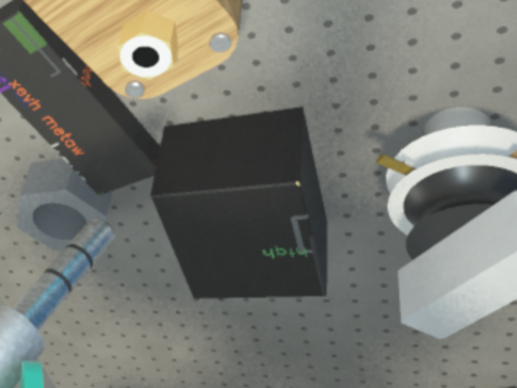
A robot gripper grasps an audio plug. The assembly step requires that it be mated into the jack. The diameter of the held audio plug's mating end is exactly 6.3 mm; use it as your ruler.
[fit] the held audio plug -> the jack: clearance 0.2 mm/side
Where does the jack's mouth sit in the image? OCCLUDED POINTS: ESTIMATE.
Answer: (145, 56)
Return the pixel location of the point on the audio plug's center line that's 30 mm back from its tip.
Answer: (16, 329)
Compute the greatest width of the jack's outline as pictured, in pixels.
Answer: 29 px
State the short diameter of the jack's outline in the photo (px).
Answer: 23 px
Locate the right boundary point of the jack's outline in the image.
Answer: (159, 59)
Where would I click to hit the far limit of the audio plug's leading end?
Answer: (102, 234)
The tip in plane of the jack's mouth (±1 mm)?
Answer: No
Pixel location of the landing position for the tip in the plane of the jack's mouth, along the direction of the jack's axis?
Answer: (140, 74)
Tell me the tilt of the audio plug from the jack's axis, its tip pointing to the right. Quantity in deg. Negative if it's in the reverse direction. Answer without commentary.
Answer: 21
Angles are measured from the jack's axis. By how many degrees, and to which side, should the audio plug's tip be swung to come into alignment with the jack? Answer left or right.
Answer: 21 degrees, left
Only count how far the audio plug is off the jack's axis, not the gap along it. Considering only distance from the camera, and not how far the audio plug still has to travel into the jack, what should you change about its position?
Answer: Move it closer to the camera
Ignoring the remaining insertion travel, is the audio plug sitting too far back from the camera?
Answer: Yes.
